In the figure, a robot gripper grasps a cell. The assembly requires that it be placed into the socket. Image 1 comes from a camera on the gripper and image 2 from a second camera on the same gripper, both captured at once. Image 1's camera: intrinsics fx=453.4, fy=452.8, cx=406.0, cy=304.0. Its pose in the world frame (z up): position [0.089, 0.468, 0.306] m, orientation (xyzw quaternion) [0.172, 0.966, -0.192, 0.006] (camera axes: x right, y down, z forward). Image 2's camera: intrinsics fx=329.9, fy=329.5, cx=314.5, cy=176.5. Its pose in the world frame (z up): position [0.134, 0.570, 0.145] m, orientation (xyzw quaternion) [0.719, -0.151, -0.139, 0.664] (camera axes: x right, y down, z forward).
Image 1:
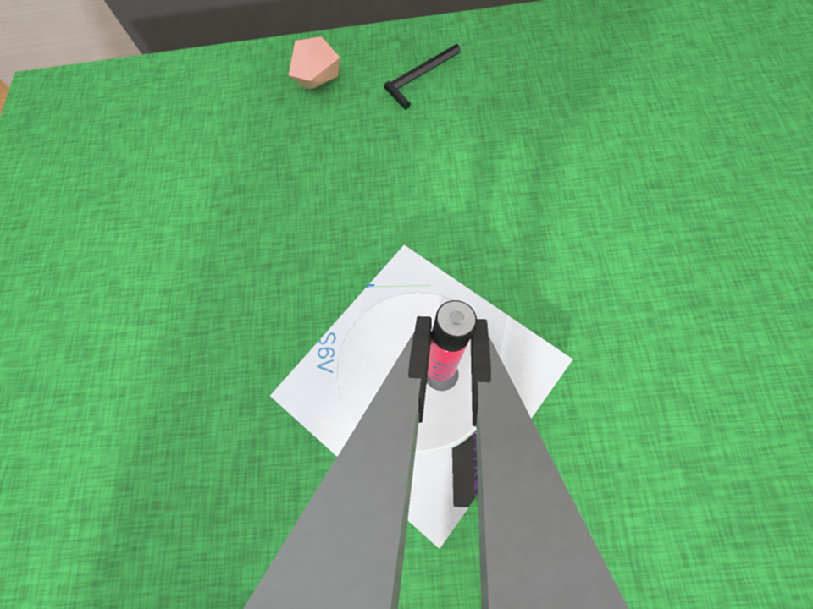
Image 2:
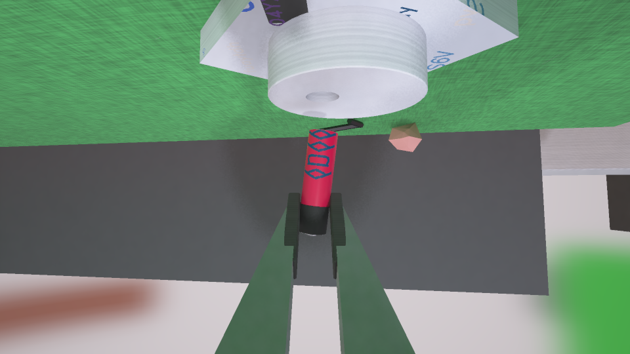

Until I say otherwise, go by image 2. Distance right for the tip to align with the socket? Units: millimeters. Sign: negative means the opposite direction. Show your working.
Tip at (323,131), socket at (322,97)
Gap along the axis ≈ 17.4 mm
Pushed straight in, it lands at (323,96)
Its miss has a component of 1.2 px right
Scale that way ≈ 2.02 px/mm
Offset = 1.2 / 2.02 = 0.6 mm
Final answer: -0.6
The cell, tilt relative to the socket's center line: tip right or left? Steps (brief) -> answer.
Tip at (323,131)
50 mm back along its center line: (311,232)
If it were straight, that would be at (323,234)
The difference has a component of 12.3 px left
At about 2.06 px/mm, that's 12.3 / 2.06 = 6.0 mm
Its rear end leans asin(6.0 / 50) = 7° that way, so its tip points right
Final answer: right
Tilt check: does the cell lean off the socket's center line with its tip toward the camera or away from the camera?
toward
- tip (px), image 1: (439,365)
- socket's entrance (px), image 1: (441,373)
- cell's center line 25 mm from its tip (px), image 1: (447,344)
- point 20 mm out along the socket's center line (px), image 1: (441,363)
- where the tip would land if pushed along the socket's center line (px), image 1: (440,374)
